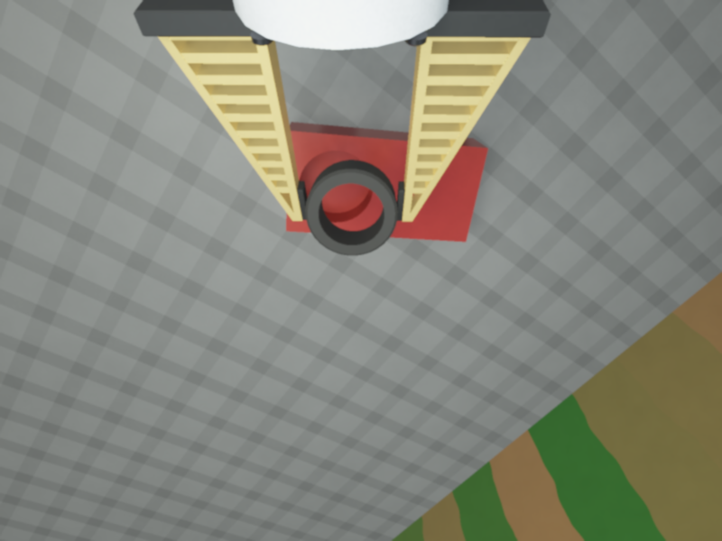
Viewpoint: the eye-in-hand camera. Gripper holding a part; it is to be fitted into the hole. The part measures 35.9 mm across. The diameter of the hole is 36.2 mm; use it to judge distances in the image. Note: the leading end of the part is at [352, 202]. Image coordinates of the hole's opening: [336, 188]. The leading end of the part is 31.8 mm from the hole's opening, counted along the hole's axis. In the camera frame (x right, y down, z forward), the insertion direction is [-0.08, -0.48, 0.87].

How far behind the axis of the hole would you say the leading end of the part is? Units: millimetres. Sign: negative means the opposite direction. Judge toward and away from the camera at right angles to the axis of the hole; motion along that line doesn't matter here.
-3
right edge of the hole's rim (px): [373, 185]
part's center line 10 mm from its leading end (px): [351, 211]
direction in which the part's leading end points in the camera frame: [0.01, -0.48, 0.88]
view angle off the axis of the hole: 18°
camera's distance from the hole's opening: 20.4 cm
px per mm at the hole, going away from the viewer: 2.0
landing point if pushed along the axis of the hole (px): [349, 180]
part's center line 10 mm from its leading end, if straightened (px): [354, 211]
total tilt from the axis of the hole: 5°
